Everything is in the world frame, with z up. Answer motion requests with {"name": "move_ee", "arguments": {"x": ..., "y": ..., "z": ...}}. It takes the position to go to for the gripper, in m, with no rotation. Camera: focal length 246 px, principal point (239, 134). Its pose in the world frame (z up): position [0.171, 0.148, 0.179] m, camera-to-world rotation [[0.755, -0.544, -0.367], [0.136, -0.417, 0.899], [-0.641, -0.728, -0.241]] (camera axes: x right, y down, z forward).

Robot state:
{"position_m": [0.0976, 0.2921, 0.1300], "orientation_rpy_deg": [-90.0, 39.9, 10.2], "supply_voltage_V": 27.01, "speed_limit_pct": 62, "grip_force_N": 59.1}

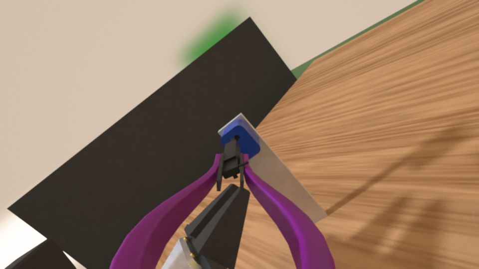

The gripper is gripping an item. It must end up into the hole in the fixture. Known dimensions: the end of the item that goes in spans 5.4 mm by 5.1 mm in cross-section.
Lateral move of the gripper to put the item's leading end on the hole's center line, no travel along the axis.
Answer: {"name": "move_ee", "arguments": {"x": 0.0974, "y": 0.2921, "z": 0.1262}}

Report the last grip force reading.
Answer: 59.1 N
